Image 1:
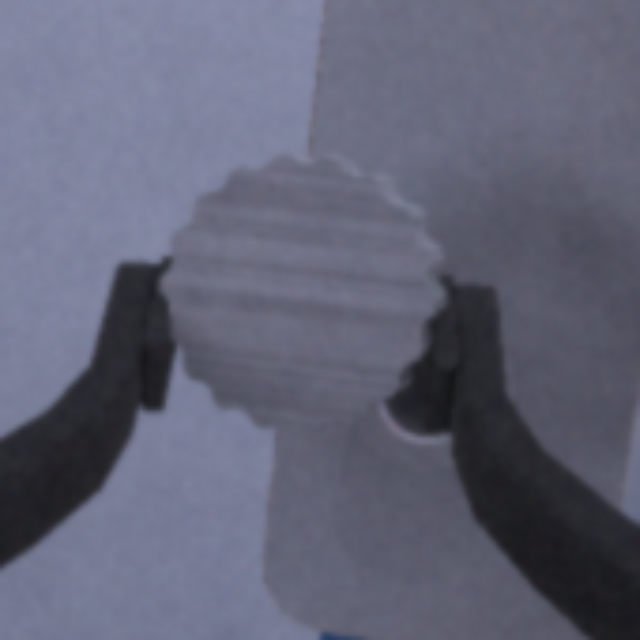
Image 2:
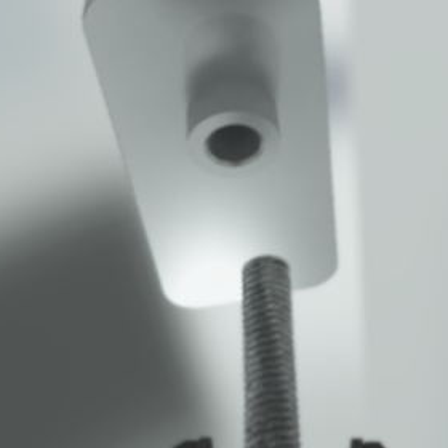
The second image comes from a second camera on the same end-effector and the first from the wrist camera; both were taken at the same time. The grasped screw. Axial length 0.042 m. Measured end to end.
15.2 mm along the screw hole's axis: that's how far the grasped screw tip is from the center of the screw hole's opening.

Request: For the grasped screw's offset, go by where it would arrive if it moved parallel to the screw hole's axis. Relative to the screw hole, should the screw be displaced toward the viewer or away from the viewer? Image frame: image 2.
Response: Toward the viewer

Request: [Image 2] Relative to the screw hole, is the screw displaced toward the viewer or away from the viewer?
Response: Away from the viewer
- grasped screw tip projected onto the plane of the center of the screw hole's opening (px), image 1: (416, 255)
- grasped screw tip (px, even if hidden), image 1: (385, 266)
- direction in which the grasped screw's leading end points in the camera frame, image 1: [0.27, -0.15, 0.95]
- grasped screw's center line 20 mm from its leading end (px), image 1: (348, 278)
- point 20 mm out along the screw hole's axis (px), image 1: (386, 422)

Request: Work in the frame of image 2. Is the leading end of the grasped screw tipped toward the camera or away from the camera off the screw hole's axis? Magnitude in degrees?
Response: 1 degree toward
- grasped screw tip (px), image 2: (265, 268)
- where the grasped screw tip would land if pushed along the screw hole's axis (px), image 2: (259, 197)

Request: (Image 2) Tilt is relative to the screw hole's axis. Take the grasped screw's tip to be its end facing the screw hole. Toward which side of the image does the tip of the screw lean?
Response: Right

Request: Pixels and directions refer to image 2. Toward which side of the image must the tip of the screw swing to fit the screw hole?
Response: Left
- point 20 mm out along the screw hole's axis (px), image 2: (240, 242)
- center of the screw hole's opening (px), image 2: (234, 145)
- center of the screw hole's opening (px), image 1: (426, 394)
